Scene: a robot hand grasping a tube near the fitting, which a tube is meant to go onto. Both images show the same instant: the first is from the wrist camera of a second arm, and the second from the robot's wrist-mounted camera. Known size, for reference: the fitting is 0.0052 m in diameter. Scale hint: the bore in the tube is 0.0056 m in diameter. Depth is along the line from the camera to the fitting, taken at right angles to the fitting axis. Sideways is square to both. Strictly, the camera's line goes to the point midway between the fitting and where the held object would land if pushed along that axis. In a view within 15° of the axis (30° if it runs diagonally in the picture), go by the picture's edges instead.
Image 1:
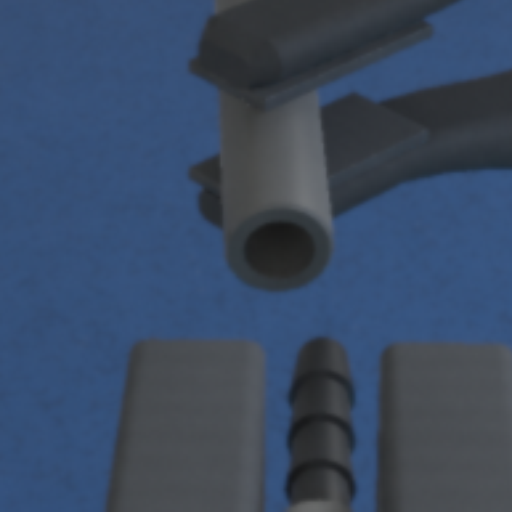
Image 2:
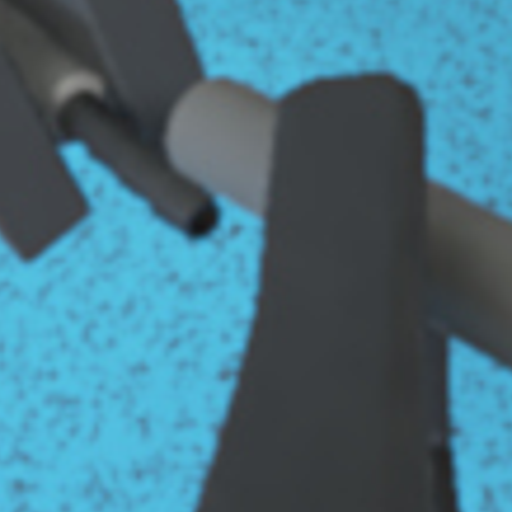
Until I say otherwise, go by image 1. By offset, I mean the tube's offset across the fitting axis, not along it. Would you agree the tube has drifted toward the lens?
Yes
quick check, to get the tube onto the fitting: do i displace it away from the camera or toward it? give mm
away from the camera, 9.3 mm
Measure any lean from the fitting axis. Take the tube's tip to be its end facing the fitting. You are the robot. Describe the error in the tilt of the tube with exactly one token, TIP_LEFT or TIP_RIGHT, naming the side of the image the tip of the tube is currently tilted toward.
TIP_RIGHT
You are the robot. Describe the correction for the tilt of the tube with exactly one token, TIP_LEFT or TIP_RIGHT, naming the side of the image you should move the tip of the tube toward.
TIP_LEFT
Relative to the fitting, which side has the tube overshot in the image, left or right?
Left
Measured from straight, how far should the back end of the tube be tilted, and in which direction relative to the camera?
4.7°, away from the camera
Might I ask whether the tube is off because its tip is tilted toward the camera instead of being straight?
No
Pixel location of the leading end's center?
(279, 250)
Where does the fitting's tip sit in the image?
(322, 358)
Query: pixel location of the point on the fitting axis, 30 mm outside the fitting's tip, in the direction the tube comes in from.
(325, 161)
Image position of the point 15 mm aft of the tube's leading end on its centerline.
(271, 138)
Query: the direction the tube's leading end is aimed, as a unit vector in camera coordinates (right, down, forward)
[0.08, 0.43, -0.90]
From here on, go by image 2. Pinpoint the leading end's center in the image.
(208, 125)
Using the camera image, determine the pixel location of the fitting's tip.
(204, 221)
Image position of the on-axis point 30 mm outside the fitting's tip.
(460, 435)
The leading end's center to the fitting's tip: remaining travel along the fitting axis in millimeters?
0.6 mm
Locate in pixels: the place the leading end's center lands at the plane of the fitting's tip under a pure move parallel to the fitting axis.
(204, 122)
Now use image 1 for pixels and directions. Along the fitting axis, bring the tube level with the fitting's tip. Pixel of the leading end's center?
(279, 254)
